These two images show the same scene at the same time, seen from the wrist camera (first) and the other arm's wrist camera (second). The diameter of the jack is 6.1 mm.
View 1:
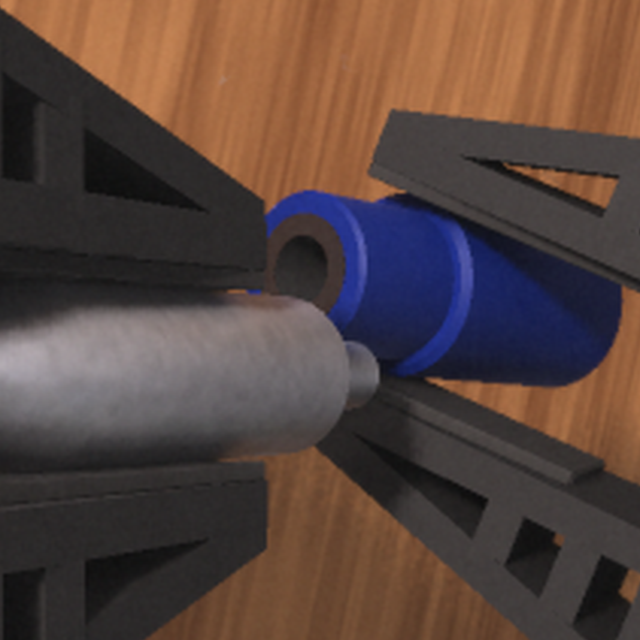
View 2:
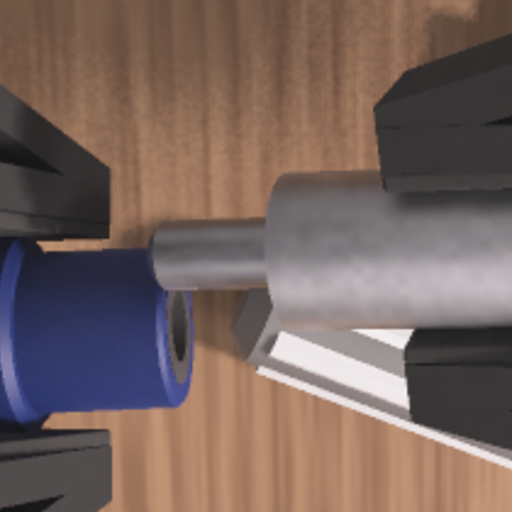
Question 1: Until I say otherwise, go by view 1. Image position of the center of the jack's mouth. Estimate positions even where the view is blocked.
(301, 270)
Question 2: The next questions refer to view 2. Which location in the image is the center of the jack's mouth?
(178, 326)
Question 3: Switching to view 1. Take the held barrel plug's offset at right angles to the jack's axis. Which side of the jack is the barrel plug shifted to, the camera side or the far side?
The camera side, 7.7 mm.
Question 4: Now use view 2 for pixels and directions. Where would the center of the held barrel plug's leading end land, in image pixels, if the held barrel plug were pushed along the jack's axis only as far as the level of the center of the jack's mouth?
(150, 255)
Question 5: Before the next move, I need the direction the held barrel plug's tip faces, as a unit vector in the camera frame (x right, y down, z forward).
[-0.98, 0.02, 0.19]
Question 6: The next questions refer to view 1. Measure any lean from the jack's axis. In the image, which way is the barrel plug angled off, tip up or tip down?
Tip up
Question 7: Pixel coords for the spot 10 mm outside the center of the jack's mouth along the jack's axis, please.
(214, 257)
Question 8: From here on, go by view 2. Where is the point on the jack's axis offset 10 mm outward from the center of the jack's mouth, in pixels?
(295, 321)
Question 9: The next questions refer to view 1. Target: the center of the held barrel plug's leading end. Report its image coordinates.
(355, 375)
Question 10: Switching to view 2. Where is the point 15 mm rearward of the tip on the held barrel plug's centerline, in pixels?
(340, 250)
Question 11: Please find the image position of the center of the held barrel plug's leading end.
(157, 255)
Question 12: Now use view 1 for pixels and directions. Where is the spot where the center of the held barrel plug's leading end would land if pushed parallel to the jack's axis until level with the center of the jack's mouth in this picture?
(359, 375)
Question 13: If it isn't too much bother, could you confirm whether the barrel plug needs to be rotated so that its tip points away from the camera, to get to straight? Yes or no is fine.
No
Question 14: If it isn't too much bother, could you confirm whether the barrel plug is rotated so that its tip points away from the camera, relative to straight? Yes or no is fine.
Yes
